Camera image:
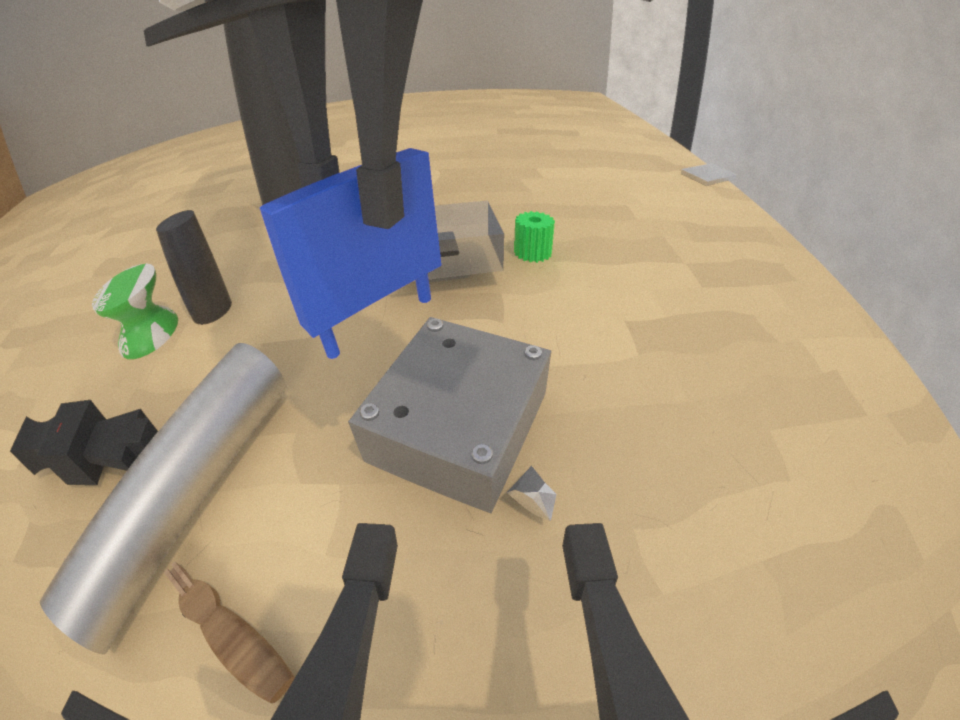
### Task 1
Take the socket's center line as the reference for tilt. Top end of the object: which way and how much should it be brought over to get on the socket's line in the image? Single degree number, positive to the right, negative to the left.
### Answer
1.9°
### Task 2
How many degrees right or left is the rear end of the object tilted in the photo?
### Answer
1.9° left.
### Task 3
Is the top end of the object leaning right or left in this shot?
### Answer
Left.
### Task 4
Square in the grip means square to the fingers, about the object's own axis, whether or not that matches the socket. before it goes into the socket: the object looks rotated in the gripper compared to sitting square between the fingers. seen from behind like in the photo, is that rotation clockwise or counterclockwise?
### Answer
clockwise
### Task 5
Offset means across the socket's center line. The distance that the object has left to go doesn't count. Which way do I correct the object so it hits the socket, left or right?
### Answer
right
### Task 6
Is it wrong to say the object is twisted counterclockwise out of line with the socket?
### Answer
Yes
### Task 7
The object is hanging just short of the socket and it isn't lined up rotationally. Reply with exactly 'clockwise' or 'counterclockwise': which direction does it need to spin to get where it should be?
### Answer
counterclockwise
